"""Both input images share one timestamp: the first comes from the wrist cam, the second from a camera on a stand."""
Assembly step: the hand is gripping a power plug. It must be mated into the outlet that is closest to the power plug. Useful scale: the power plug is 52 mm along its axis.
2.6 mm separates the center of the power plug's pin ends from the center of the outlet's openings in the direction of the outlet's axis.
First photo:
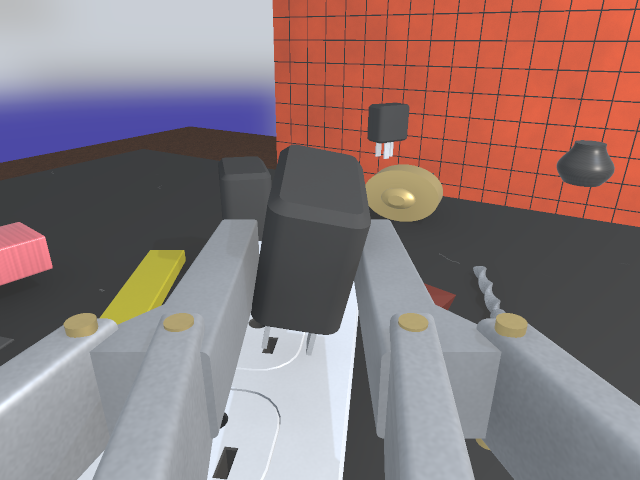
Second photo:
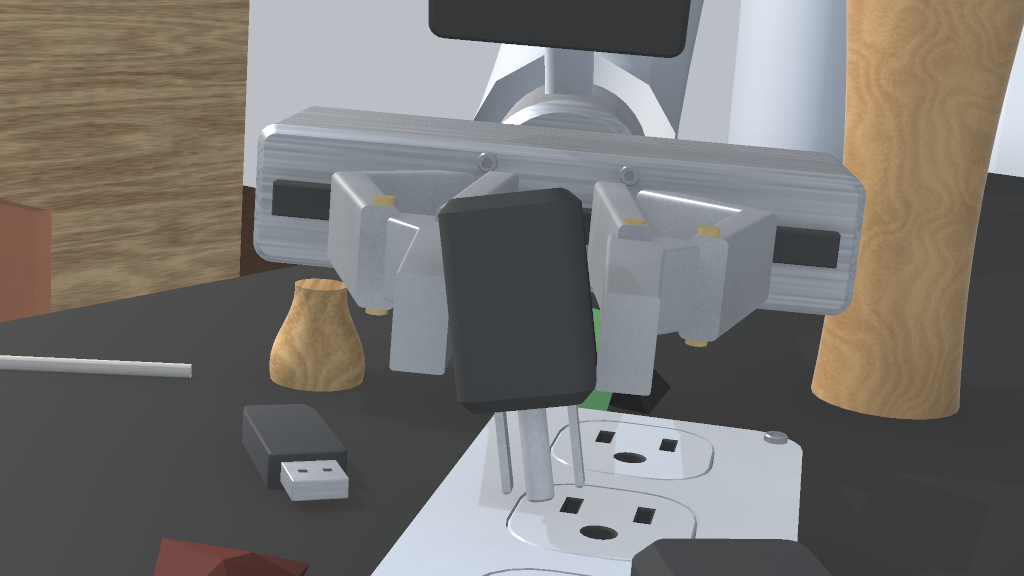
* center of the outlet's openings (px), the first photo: [253, 333]
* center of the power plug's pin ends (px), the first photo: [288, 332]
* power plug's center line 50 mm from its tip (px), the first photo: [321, 181]
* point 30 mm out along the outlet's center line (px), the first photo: [248, 243]
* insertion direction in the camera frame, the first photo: [-0.01, 0.92, 0.39]
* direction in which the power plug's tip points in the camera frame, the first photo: [-0.19, 0.83, 0.52]
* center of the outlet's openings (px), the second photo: [603, 520]
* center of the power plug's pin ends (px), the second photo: [542, 493]
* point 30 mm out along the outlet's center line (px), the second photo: [619, 350]
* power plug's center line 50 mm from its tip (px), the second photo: [513, 203]
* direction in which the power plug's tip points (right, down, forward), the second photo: [0.10, 0.99, 0.04]
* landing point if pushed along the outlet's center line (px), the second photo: [541, 508]
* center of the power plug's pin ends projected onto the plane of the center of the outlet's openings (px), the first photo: [288, 339]
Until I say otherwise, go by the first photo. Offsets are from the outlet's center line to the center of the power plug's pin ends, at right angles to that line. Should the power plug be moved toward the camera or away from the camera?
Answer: away from the camera
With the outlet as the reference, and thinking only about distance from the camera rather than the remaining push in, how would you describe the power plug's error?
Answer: Closer to the camera than the target
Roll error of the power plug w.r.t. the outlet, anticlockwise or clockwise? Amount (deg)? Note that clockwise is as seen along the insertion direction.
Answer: anticlockwise, 7.4°
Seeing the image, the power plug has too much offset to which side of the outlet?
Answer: The right
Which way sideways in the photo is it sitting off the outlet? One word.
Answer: right
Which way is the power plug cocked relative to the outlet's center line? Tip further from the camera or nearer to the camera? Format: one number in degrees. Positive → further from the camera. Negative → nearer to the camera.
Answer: 10.4
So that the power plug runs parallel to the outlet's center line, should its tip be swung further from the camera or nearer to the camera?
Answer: nearer
